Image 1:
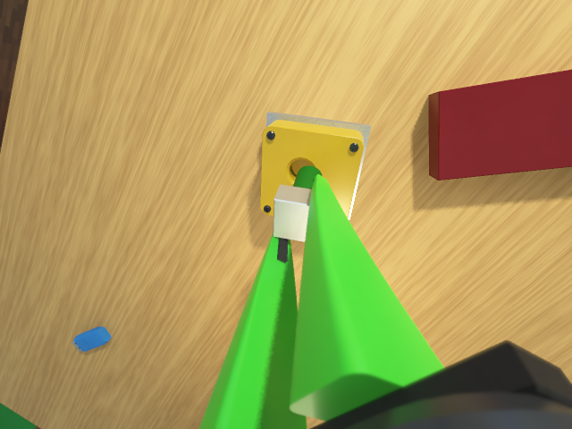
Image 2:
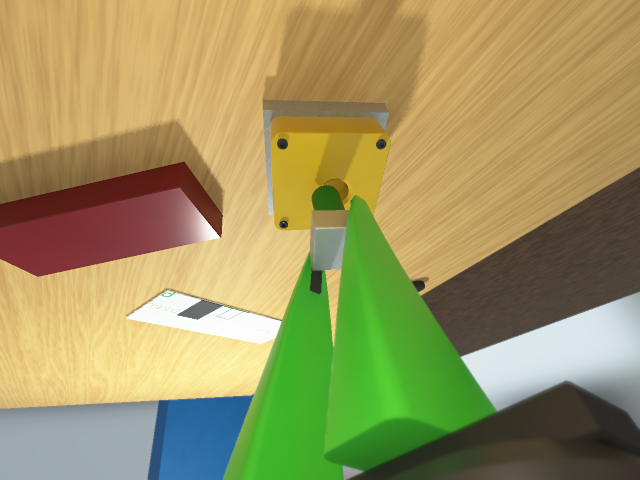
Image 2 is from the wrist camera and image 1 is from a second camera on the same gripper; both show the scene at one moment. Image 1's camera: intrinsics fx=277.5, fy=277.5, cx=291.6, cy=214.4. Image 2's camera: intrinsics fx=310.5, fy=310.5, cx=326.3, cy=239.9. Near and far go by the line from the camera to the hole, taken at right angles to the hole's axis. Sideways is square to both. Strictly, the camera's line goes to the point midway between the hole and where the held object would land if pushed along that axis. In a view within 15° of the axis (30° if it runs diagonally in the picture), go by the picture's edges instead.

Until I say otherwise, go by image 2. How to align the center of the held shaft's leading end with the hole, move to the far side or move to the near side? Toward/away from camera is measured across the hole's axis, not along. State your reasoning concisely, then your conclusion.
Image 2: tip at (325, 198), hole at (335, 193)
Image 1: tip at (309, 177), hole at (301, 172)
Let g be the gap along the axis, d the offset away from image 2's camera, and s the offset to the right in image 2
s ≈ -5.7 mm
In image 2 it looks 0.7 mm out along the axis: 0.6 g + 0.8 d + 0.02 s = 0.7
In image 1 it looks 0.1 mm out along the axis: 0.39 g - 0.74 d + 0.55 s = 0.1
Solving: g = 4.2 mm, d = -2.1 mm
So: Far side
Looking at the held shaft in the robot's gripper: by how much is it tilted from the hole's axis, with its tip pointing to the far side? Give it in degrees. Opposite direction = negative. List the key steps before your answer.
Tip at (325, 198)
30 mm back along its center line: (334, 229)
If it were straight, that would be at (335, 235)
The difference has a component of 5.6 px to the near side
At about 1.52 px/mm, that's 5.6 / 1.52 = 3.7 mm
Its back end leans asin(3.7 / 30) = 7° that way, so its tip points to the far side
So: 7
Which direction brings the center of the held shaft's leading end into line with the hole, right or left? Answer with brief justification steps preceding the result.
Tip at (325, 198), hole at (335, 193)
Gap along the axis ≈ 4.1 mm
Pushed straight in, it lands at (324, 193)
Its miss has a component of 10.2 px left
Scale that way ≈ 1.79 px/mm
Offset = 10.2 / 1.79 = 5.7 mm
So: Right
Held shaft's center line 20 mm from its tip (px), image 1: (304, 194)
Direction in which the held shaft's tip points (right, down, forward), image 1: [0.19, -0.59, 0.79]
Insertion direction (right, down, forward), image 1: [0.20, -0.49, 0.85]
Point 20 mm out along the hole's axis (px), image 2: (342, 216)
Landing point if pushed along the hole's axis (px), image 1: (310, 174)
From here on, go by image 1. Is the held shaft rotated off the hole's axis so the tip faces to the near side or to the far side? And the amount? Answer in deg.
6° to the near side
